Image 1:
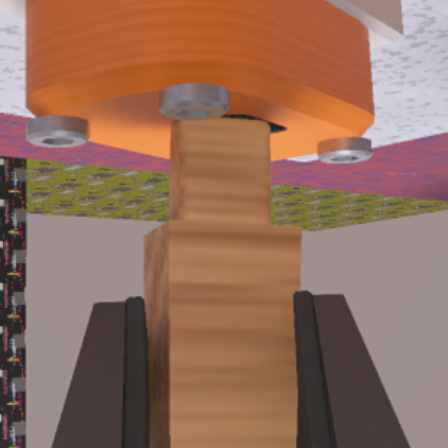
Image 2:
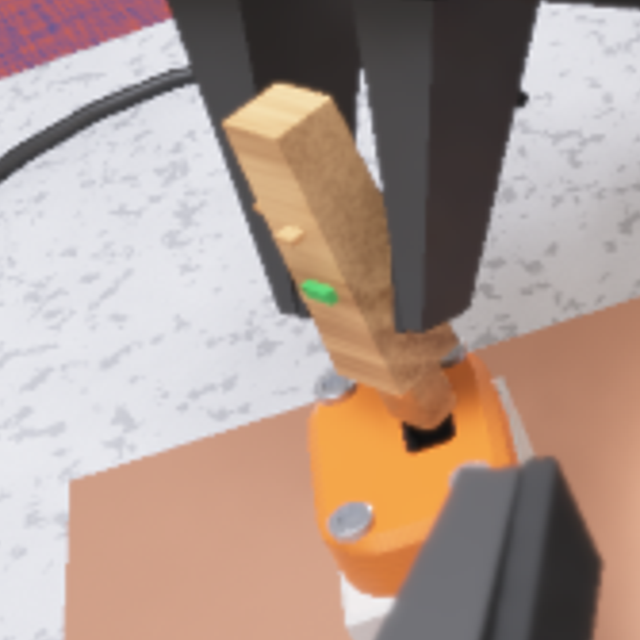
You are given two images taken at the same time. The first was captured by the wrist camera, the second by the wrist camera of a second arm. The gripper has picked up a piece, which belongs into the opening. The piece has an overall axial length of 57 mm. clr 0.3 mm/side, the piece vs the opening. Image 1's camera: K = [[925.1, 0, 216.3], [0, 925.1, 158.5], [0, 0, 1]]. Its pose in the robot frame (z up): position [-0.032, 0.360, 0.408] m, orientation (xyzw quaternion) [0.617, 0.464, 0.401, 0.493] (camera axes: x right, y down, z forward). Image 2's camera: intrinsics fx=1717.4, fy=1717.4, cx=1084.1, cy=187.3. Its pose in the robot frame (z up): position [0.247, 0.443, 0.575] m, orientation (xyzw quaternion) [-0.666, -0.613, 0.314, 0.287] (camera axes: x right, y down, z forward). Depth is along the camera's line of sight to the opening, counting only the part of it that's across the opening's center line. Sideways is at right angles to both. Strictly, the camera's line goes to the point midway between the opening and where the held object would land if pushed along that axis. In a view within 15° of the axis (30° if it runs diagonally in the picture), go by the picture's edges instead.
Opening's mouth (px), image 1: (237, 127)
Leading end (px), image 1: (219, 125)
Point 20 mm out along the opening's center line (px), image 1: (245, 317)
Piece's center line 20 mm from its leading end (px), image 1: (218, 320)
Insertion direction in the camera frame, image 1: [-0.04, -0.98, 0.19]
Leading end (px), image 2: (424, 409)
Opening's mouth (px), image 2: (427, 425)
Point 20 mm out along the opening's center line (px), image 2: (385, 332)
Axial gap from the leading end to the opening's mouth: 0 mm
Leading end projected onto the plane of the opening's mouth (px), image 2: (424, 411)
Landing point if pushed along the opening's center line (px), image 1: (219, 122)
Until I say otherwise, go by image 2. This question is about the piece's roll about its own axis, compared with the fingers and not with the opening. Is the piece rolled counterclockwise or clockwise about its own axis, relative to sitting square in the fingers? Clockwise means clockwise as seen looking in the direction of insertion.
Clockwise
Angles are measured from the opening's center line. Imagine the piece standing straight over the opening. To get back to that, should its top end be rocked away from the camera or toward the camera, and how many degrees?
Toward the camera, 2 degrees.
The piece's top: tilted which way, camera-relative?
Away from the camera.
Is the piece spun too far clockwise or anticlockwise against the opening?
anticlockwise
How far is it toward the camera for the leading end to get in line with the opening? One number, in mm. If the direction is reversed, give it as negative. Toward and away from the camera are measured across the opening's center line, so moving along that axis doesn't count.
3
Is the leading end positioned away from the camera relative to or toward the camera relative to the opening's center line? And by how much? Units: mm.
3 mm away
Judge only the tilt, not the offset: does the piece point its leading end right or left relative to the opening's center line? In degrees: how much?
1 degree right
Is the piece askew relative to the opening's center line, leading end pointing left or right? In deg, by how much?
1 degree right
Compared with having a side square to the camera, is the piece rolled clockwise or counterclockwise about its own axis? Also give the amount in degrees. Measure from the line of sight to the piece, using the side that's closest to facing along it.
30 degrees counterclockwise
